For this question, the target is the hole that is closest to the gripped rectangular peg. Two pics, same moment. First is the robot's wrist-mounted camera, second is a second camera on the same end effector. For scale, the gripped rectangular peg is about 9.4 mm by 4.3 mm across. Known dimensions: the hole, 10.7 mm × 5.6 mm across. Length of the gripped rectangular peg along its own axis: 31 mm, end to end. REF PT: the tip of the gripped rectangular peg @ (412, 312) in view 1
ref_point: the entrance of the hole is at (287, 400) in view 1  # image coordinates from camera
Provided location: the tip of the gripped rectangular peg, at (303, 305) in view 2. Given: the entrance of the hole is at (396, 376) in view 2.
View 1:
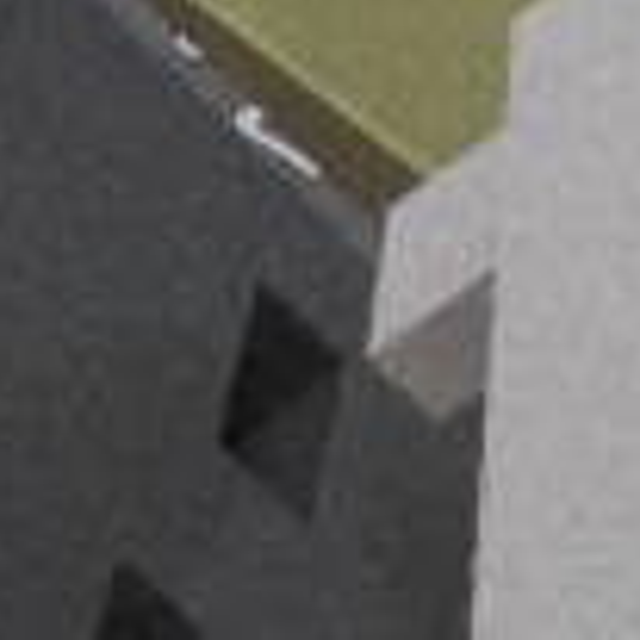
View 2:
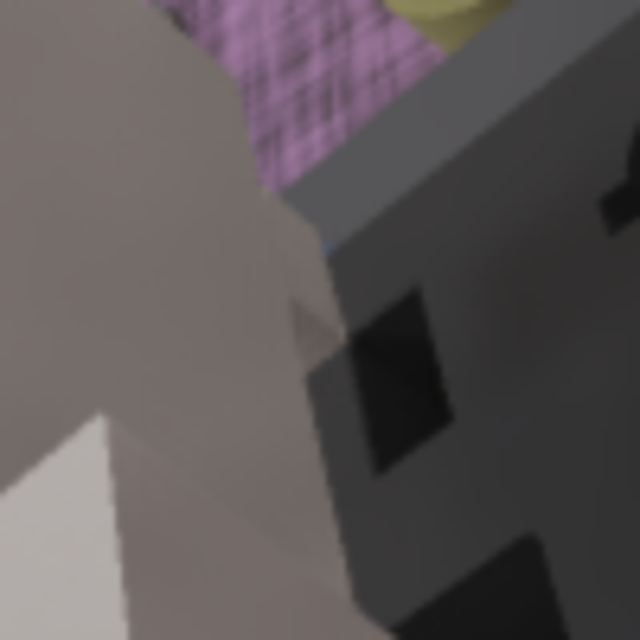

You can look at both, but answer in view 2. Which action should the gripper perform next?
Twist the gripped rectangular peg 3 degrees clockwise, as seen from its rear end. Then guide it straight in.
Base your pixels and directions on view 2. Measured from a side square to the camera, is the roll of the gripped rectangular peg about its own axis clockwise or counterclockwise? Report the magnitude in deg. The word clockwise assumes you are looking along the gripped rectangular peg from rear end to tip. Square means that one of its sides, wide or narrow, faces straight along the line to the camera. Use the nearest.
24 degrees clockwise
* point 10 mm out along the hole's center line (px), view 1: (457, 278)
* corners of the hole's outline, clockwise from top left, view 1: (263, 278), (349, 362), (313, 530), (220, 441)
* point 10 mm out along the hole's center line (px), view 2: (270, 277)
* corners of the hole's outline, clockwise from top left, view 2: (345, 336), (415, 282), (451, 419), (375, 475)
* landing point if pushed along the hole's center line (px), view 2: (397, 378)
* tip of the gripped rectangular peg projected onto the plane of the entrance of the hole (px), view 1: (286, 403)
